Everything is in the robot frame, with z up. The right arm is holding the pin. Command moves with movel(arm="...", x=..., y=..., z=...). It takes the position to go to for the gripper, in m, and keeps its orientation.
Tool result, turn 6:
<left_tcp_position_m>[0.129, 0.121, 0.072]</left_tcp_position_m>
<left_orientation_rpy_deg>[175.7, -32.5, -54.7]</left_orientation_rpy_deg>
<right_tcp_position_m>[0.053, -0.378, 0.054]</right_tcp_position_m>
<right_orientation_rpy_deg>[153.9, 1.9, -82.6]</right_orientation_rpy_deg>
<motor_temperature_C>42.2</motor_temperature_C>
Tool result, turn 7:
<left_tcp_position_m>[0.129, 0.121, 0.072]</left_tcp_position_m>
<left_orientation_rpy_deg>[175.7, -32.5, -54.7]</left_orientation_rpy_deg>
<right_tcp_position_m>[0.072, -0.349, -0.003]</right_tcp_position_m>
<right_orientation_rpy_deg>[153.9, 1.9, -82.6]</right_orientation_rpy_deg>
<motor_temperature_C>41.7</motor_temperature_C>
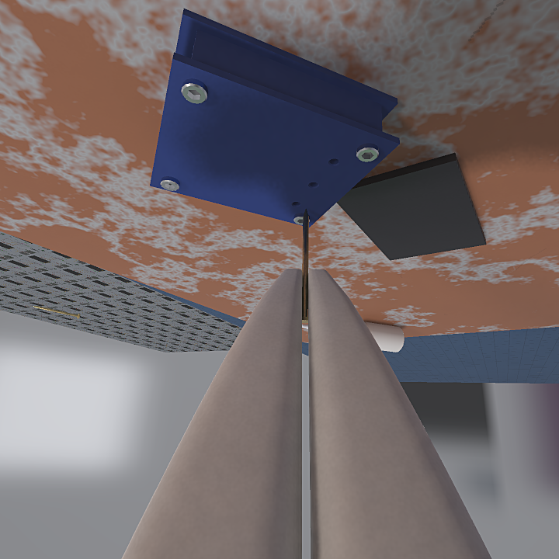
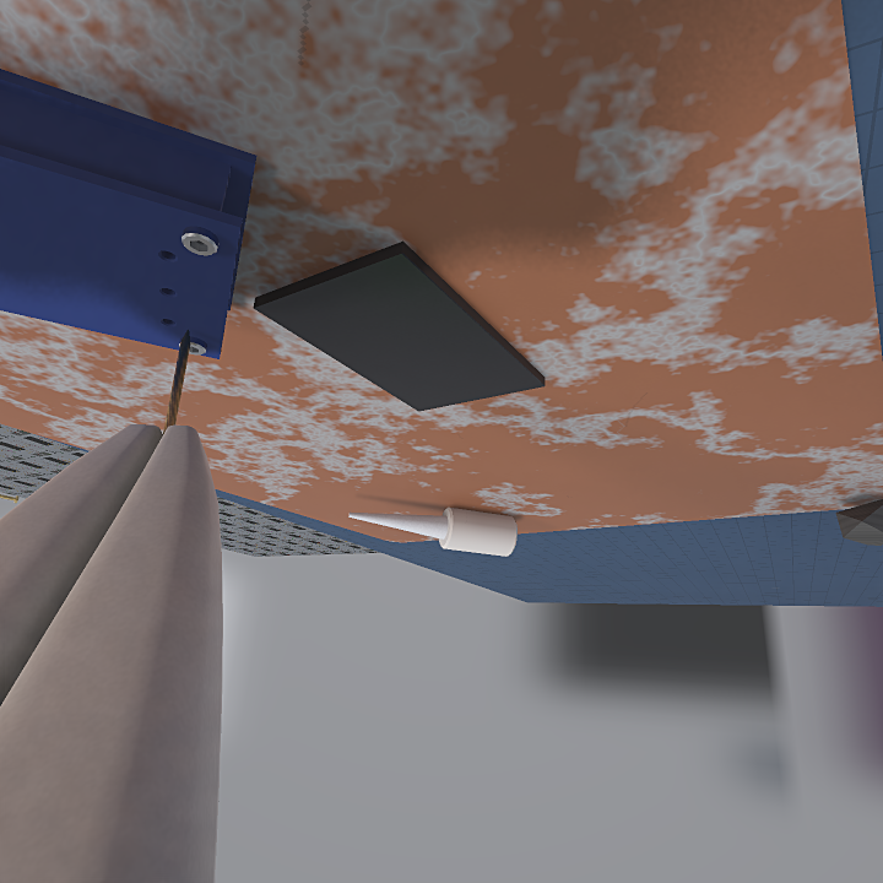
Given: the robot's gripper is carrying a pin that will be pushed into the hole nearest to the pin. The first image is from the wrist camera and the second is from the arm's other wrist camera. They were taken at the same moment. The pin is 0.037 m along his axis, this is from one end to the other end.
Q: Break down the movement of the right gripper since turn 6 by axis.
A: [0.019, 0.029, -0.057]
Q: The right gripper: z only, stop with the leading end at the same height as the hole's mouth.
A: movel(arm="right", x=0.072, y=-0.349, z=-0.003)
